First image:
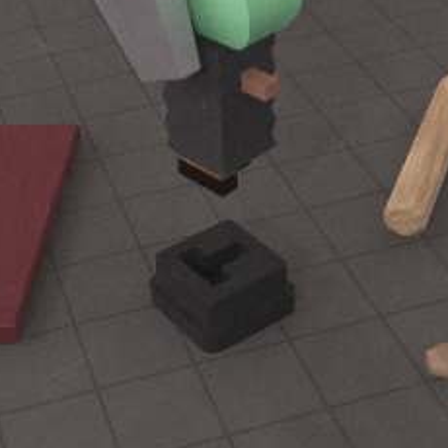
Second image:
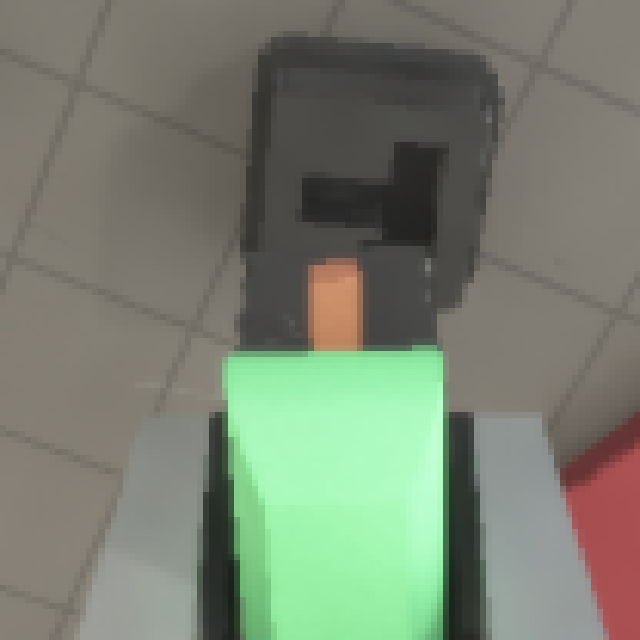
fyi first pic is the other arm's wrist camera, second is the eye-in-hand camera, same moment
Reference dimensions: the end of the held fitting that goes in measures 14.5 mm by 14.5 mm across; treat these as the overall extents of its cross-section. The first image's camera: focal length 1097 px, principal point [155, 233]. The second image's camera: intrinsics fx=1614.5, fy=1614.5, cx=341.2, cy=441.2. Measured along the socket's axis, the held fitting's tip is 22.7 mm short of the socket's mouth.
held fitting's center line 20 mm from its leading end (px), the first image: [219, 99]
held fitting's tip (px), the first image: [222, 173]
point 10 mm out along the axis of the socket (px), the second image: [372, 240]
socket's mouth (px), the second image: [370, 205]
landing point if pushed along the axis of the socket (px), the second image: [339, 218]
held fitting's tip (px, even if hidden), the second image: [339, 305]
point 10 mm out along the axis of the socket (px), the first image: [218, 225]
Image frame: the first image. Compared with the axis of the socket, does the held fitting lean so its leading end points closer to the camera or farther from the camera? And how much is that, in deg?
0°
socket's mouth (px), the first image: [220, 258]
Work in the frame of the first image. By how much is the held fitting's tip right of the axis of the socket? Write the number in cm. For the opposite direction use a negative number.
0.15
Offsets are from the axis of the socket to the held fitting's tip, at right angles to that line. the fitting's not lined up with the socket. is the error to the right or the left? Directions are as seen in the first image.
to the right
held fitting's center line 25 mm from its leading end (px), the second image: [340, 428]
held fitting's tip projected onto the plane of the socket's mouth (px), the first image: [225, 249]
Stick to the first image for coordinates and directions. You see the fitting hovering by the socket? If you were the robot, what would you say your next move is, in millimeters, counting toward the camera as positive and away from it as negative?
+3.5 mm
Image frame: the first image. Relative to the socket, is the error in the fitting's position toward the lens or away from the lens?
Away from the lens
